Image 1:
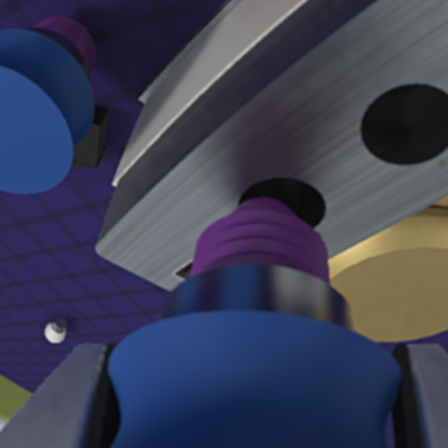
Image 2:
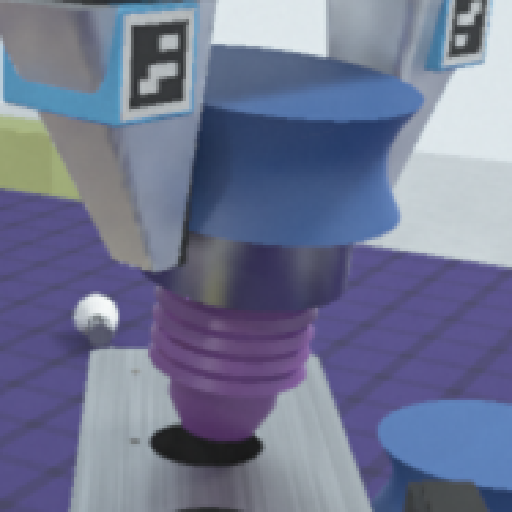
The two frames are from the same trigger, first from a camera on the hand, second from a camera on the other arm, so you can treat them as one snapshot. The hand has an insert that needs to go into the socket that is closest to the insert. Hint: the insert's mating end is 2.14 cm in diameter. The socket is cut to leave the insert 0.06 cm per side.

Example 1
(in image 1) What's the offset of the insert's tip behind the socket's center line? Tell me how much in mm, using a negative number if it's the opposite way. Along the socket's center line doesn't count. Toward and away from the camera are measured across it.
1.4

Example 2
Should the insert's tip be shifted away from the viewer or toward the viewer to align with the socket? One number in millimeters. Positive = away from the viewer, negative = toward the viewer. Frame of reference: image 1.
-1.4

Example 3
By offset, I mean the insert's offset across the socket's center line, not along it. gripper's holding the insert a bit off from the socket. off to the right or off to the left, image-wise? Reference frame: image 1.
to the left

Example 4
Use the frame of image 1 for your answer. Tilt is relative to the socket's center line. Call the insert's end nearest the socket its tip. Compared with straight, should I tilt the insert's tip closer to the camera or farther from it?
Closer to the camera.

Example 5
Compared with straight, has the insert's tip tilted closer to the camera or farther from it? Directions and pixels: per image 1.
Farther from the camera.
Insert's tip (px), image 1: [263, 220]
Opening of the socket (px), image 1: [282, 209]
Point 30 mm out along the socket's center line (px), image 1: [280, 312]
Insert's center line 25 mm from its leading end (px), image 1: [259, 298]
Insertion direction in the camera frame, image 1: [0.00, -0.79, 0.61]
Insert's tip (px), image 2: [217, 422]
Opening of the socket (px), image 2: [205, 443]
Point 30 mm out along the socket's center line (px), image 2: [212, 299]
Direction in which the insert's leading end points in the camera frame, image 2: [-0.09, 0.90, 0.43]
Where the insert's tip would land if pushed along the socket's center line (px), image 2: [217, 435]
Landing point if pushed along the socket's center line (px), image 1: [264, 212]

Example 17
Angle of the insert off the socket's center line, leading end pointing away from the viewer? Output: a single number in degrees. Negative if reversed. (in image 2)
5

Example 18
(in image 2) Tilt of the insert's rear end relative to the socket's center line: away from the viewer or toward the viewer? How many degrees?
Toward, 5°
